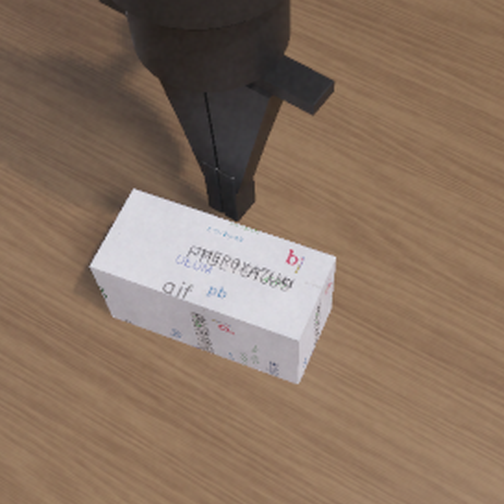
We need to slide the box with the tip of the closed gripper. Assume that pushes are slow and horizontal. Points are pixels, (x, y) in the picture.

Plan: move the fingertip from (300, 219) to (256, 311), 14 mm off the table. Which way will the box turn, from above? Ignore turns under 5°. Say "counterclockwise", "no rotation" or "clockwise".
clockwise
